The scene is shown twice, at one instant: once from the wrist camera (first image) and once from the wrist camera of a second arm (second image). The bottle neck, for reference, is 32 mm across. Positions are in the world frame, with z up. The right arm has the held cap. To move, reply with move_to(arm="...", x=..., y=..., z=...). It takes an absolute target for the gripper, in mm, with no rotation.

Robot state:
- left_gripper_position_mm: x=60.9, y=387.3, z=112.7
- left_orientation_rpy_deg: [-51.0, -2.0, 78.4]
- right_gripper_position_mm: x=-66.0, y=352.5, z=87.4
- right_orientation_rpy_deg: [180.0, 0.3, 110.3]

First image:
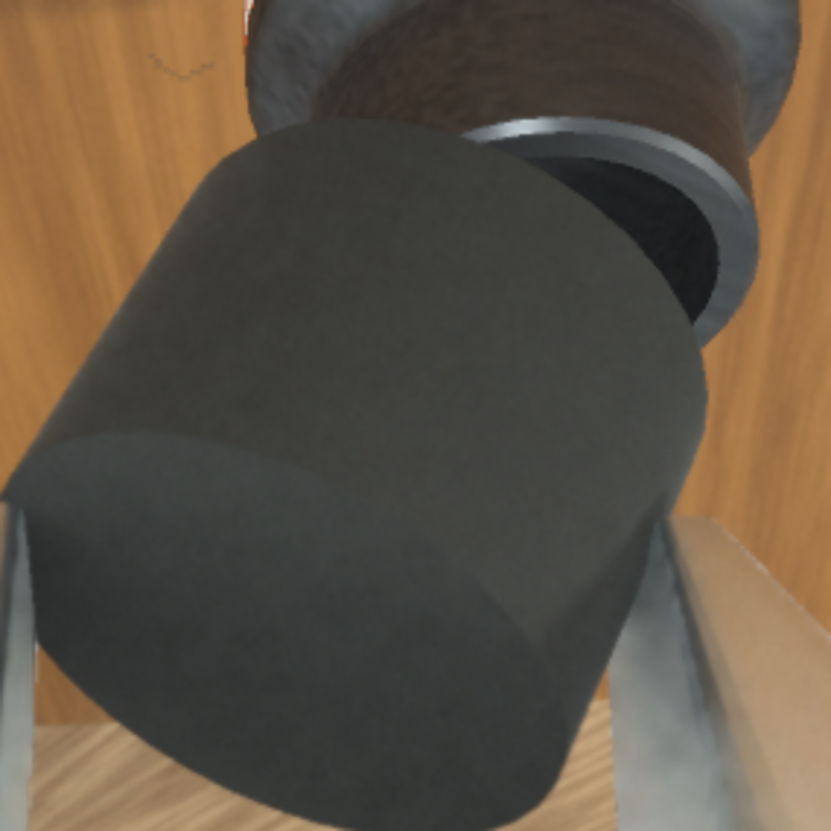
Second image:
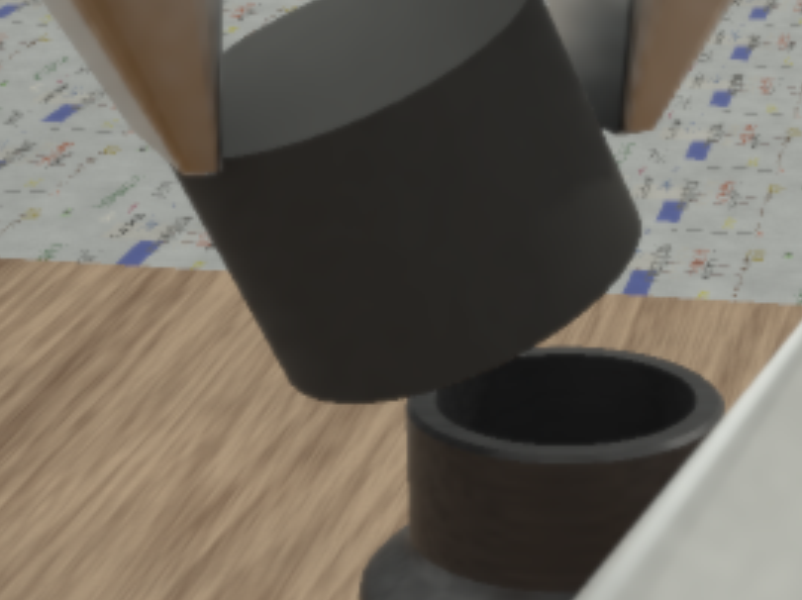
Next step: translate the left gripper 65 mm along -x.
move_to(arm="left", x=-4.1, y=387.3, z=112.7)
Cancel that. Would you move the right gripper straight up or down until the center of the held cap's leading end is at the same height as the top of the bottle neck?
move_to(arm="right", x=-66.0, y=352.5, z=76.9)
